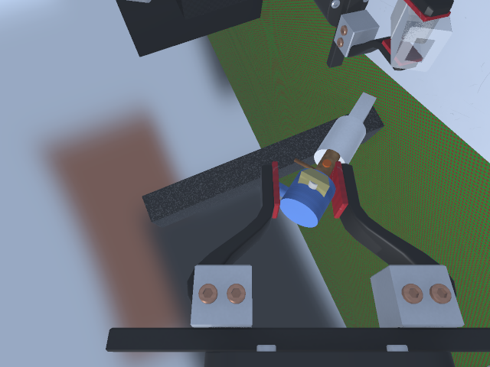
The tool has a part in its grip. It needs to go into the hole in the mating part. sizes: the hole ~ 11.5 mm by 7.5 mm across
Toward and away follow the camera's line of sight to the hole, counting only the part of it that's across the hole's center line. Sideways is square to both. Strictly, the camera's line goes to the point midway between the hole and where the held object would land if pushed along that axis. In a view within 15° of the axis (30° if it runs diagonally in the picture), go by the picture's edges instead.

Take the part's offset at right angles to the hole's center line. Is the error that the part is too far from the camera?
Yes

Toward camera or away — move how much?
2.9 mm toward the camera.
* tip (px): (366, 102)
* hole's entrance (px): (419, 50)
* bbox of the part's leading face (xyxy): [356, 92, 376, 112]
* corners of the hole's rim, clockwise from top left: (417, 37), (435, 40), (421, 62), (404, 60)
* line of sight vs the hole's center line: 39 degrees
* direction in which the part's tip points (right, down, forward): [0.55, -0.75, 0.36]
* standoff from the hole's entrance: 24.3 mm
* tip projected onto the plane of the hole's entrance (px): (367, 64)
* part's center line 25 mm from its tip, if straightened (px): (364, 148)
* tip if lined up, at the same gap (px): (422, 91)
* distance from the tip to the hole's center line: 21.4 mm
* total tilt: 21 degrees
